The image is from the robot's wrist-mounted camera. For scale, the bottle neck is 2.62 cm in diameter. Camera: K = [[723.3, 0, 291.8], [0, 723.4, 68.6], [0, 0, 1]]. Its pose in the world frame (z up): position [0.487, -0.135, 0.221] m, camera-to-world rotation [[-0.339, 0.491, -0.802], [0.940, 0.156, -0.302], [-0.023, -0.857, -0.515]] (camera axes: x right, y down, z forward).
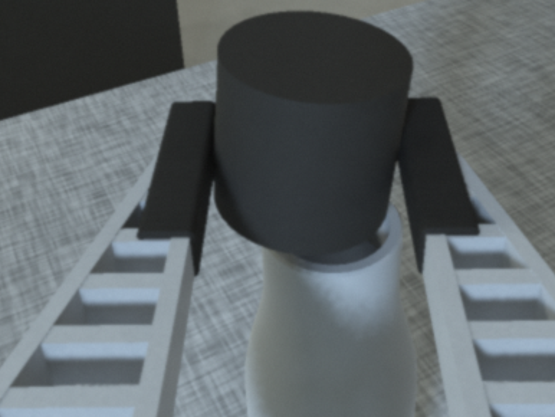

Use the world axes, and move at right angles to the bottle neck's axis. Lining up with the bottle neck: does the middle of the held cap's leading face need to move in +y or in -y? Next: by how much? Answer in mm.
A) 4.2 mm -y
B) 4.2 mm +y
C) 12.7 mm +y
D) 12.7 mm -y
B
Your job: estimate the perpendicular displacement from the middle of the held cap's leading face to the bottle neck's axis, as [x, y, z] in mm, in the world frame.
[-4.4, 4.2, 0.0]
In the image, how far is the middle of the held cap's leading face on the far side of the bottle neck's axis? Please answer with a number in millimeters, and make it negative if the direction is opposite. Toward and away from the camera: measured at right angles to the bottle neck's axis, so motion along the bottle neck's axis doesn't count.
-2.8
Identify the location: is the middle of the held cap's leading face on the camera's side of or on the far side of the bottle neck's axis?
Camera's side
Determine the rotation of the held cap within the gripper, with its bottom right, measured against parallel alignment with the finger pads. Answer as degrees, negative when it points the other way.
-6
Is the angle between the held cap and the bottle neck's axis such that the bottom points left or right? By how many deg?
Left, 6°
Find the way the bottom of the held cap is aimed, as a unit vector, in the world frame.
[0.06, -0.08, -0.99]
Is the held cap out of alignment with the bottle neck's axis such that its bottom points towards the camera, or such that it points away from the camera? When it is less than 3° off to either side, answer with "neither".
neither
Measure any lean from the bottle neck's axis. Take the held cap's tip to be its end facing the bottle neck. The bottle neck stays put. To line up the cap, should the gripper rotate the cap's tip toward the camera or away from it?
Rotate the tip 2° away from the camera.
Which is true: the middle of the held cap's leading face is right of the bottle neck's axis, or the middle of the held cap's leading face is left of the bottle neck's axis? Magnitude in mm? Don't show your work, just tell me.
Left, 5.4 mm
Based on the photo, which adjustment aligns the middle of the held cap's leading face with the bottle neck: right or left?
Right
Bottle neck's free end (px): x=331, y=221
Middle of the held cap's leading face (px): x=300, y=194
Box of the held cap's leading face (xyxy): [213, 143, 387, 256]
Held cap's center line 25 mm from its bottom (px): x=313, y=68
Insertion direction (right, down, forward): [0.02, 0.86, 0.51]
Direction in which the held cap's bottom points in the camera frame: [-0.08, 0.87, 0.49]
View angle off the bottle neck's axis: 47°
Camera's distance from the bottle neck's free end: 13.6 cm
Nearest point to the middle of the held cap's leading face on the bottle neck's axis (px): x=331, y=183
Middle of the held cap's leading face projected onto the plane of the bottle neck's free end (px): x=301, y=232
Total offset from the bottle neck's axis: 6.1 mm
